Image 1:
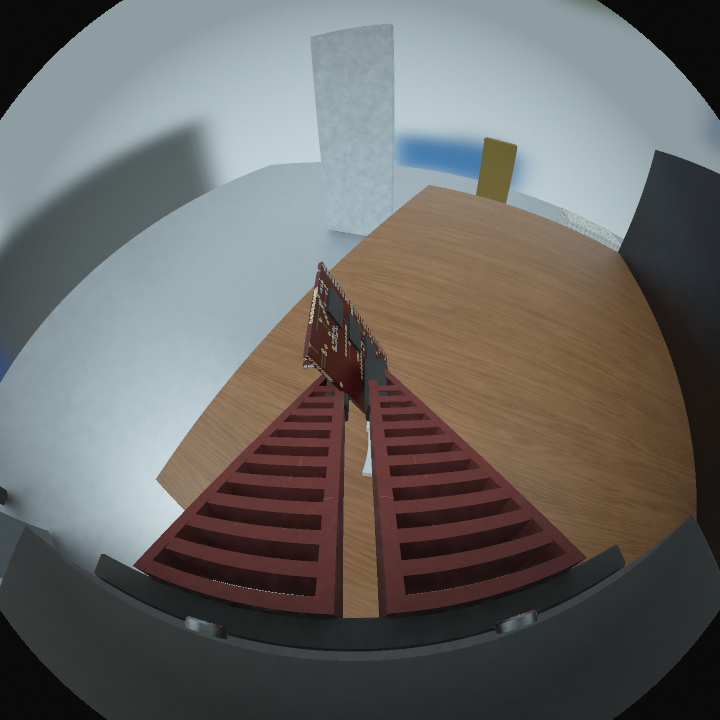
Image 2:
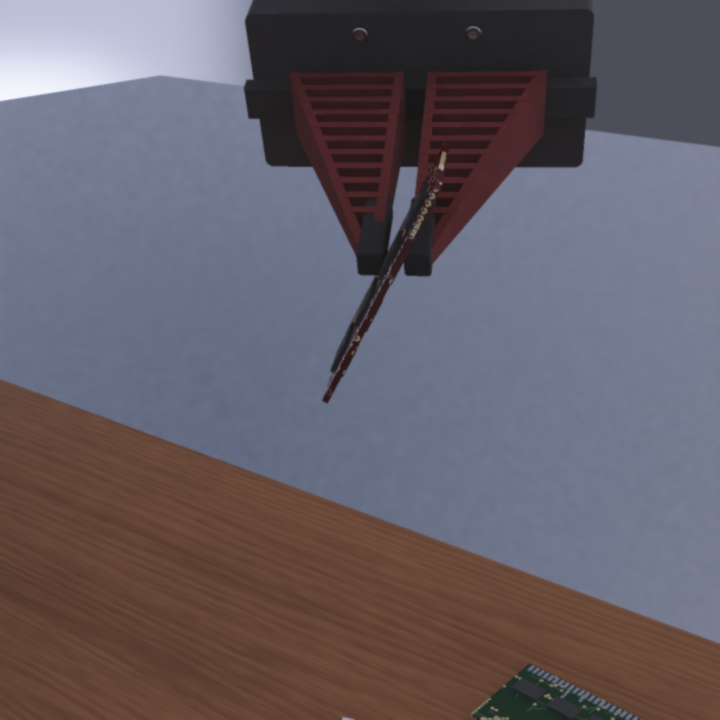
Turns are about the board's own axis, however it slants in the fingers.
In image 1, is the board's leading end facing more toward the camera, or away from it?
Away

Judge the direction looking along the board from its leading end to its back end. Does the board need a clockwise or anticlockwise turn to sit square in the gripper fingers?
Anticlockwise
